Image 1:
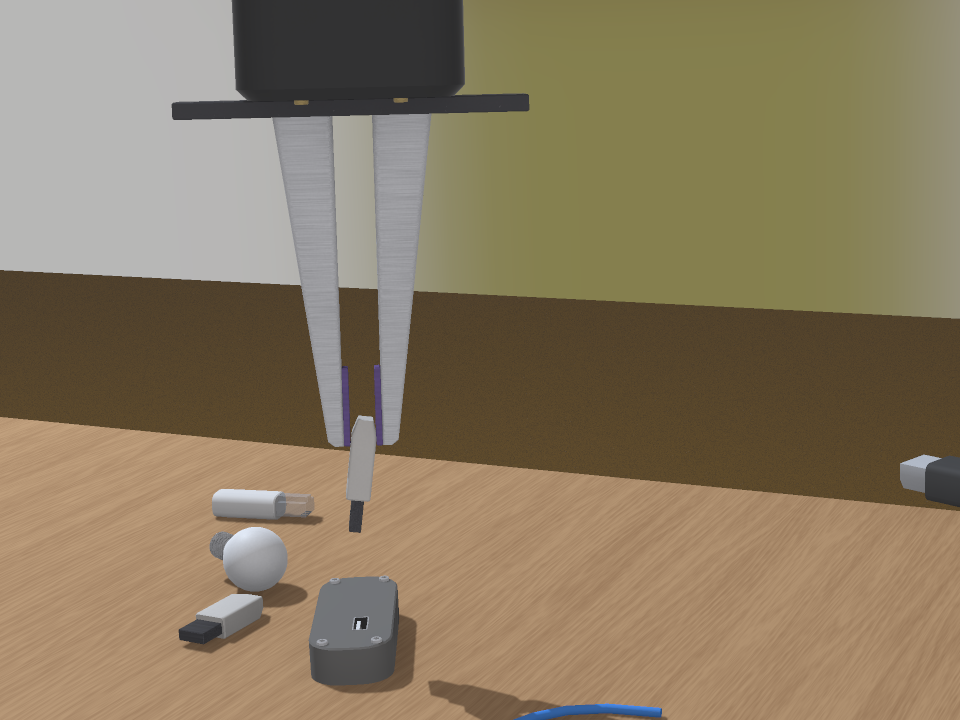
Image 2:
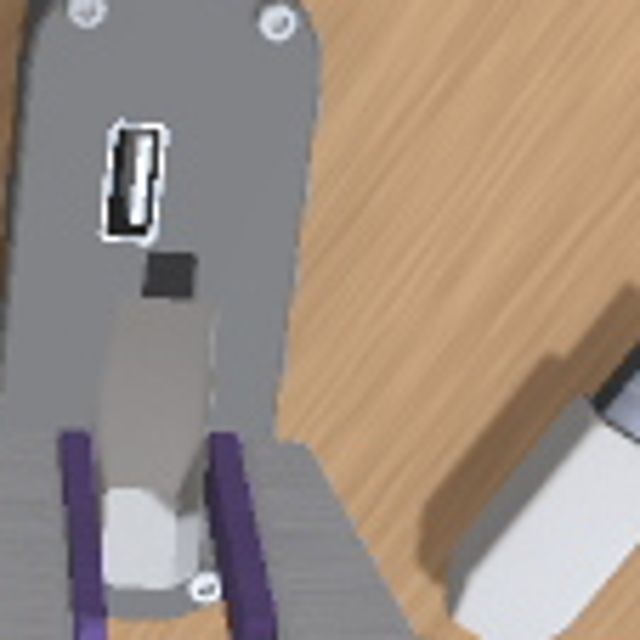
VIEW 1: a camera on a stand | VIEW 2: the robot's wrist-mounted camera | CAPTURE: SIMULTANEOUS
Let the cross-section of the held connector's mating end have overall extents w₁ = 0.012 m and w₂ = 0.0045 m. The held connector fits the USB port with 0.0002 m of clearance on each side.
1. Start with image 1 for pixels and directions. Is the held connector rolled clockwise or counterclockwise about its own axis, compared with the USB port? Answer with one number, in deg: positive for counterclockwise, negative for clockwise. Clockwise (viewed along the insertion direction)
3

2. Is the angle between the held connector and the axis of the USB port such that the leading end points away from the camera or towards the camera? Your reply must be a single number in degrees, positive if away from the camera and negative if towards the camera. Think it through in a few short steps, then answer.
Leading end at (354, 528)
30 mm back along its center line: (362, 449)
If it were straight, that would be at (349, 450)
The difference has a component of 1.4 px away from the camera
At about 0.73 px/mm, that's 1.4 / 0.73 = 1.9 mm
Its tail end leans asin(1.9 / 30) = 4° that way, so its leading end points towards the camera
Final answer: -4
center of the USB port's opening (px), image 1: (360, 623)
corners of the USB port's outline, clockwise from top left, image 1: (355, 617), (367, 617), (366, 629), (353, 629)
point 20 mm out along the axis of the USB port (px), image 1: (357, 572)
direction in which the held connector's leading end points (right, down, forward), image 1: [-0.11, 0.98, 0.15]
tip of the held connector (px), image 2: (169, 310)
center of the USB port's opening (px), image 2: (133, 182)
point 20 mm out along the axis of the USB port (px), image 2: (151, 247)
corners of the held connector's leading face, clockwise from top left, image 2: (147, 249), (197, 253), (190, 371), (141, 367)
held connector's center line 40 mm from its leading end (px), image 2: (140, 529)
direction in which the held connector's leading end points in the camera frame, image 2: [0.14, -0.38, 0.91]
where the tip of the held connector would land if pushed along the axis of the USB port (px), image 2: (132, 181)
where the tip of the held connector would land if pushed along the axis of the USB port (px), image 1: (360, 623)
